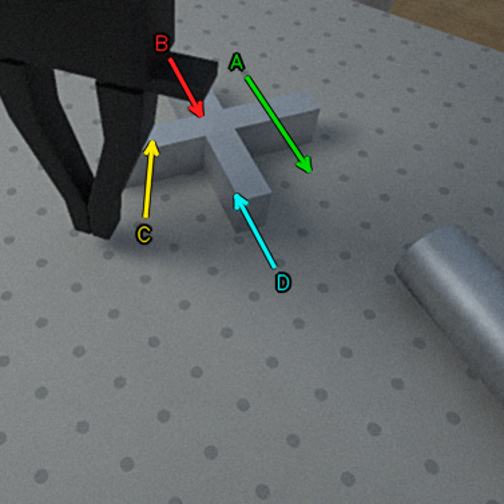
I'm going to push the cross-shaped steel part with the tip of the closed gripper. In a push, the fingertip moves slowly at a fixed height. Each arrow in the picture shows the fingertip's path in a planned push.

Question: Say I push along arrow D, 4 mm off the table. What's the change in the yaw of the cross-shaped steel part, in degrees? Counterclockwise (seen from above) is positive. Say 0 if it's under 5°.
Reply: 0
